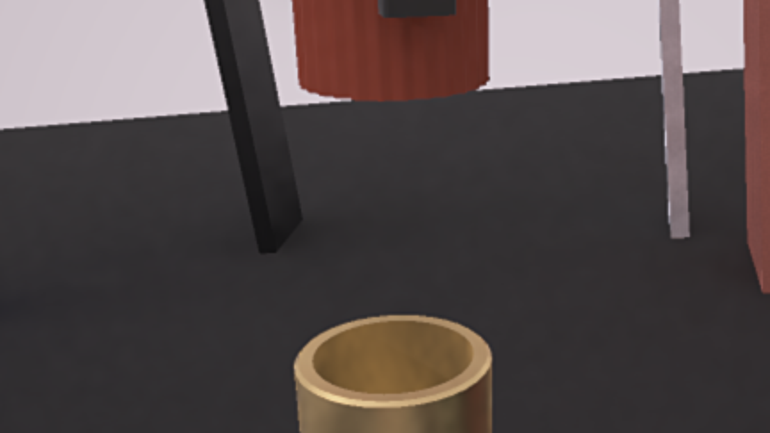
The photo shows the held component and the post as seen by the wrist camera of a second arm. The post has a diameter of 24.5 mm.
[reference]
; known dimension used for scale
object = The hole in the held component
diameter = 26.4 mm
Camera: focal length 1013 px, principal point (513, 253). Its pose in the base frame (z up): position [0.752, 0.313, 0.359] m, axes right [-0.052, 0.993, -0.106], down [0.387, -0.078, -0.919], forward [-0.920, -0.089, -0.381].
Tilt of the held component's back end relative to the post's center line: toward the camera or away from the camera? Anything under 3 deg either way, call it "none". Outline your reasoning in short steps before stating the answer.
If it were straight, the held component would be seen about 78° from end-on
It's seen about 79° from end-on
Its back end leans 79 - 78 = 1° away from the camera, so its leading end points toward the camera
So: none

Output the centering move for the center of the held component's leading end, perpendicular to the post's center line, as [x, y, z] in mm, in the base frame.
[48.9, 6.8, 0.6]

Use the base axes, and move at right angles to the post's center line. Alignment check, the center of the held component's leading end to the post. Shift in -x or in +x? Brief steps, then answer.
Move right ≈ -1.9 mm, along [-0.17, 0.98, -0.11]
Move away from the camera ≈ -49.3 mm, along [-0.98, -0.18, -0.01]
x: -1.9 × -0.17 + -49.3 × -0.98 = 48.6 mm
So: +x

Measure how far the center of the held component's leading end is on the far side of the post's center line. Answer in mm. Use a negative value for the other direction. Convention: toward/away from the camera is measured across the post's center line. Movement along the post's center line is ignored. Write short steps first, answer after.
Leading end at (395, 80), post at (393, 354)
Gap along the axis ≈ 24.4 mm
Pushed straight on, it lands at (401, 222)
Its miss has a component of 128.3 px away from the camera
Scale that way ≈ 2.6 px/mm
Offset = 128.3 / 2.6 = 49.3 mm
So: 49.3

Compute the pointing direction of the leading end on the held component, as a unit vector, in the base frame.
[0.04, -0.10, -0.99]

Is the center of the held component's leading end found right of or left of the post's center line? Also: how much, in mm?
Right, 1.9 mm

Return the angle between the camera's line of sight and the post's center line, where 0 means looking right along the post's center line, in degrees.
63 deg

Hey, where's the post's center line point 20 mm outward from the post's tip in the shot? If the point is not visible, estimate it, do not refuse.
(386, 202)

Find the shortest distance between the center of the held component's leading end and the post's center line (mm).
49.3 mm
